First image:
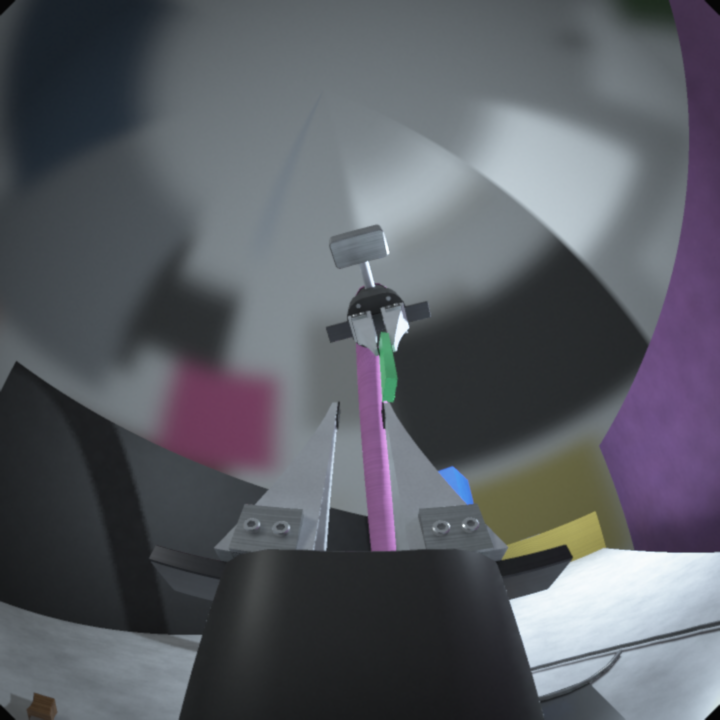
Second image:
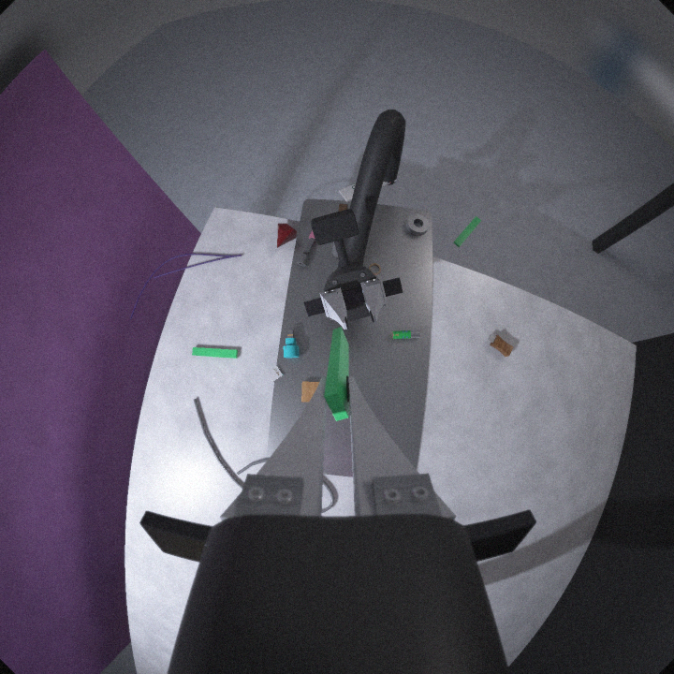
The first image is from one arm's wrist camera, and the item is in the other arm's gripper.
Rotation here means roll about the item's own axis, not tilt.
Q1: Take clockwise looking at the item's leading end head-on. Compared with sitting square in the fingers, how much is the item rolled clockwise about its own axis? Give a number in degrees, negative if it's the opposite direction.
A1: 22
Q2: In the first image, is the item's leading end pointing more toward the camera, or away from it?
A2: toward
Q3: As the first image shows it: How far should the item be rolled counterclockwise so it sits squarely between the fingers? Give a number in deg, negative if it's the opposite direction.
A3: 22
